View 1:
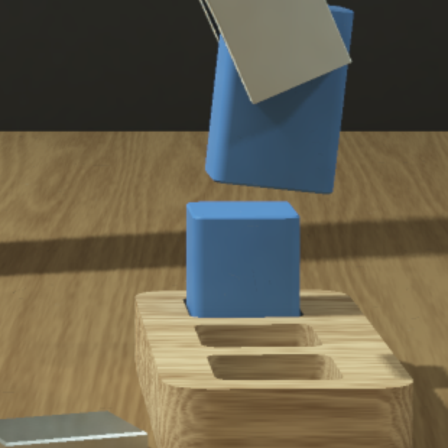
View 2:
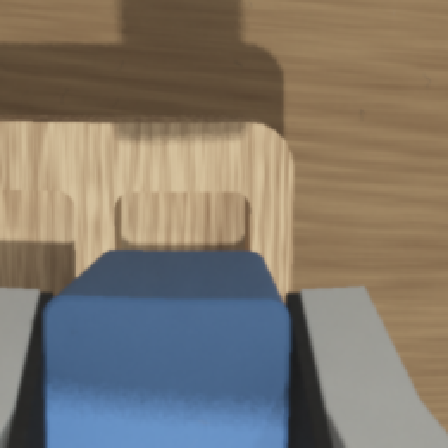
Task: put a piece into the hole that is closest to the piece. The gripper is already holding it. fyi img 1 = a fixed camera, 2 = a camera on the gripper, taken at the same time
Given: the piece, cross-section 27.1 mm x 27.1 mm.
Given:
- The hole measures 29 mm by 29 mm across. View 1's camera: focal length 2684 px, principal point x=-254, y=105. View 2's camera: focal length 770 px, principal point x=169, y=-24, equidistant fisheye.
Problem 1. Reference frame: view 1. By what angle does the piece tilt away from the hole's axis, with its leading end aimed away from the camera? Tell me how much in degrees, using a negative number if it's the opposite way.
-3
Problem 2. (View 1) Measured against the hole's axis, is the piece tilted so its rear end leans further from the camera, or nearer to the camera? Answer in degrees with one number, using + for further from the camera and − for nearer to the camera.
3
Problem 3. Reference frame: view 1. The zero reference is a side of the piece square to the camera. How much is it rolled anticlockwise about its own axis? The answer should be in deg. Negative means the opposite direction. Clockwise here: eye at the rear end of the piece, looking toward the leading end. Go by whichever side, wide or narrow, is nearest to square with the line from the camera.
6
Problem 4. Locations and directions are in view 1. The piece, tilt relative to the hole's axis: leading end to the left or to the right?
left
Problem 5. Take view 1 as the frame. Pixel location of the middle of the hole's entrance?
x=273, y=367
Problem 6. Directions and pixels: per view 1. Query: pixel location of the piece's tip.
x=267, y=182
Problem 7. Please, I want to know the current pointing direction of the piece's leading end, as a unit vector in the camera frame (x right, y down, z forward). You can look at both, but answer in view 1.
[-0.10, 0.99, 0.08]
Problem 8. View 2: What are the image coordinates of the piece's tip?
x=181, y=330
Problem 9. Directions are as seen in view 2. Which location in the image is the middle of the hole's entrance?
x=182, y=257
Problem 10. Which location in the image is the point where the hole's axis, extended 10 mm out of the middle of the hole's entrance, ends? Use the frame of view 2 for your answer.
x=182, y=269
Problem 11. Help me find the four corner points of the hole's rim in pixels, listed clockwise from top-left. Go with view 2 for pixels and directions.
x=114, y=192, x=250, y=191, x=249, y=318, x=116, y=319
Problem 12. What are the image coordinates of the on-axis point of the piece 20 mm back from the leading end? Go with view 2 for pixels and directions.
x=174, y=363
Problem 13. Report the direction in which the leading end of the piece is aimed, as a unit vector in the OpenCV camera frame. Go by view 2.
[0.06, 0.22, 0.97]
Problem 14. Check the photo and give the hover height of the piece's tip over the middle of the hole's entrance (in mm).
43.1 mm
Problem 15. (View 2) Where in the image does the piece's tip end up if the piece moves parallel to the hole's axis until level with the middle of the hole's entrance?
x=182, y=263
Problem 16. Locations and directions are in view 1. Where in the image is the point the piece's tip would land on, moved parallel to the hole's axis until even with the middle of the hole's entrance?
x=267, y=367
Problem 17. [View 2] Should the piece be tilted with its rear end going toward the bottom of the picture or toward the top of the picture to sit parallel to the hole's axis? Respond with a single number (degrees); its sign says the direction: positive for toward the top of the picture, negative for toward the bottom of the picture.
-7
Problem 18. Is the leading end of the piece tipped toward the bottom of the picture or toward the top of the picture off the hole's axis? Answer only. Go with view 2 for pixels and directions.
down
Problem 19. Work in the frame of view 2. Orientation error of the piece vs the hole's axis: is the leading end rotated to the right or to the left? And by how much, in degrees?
right, 2°
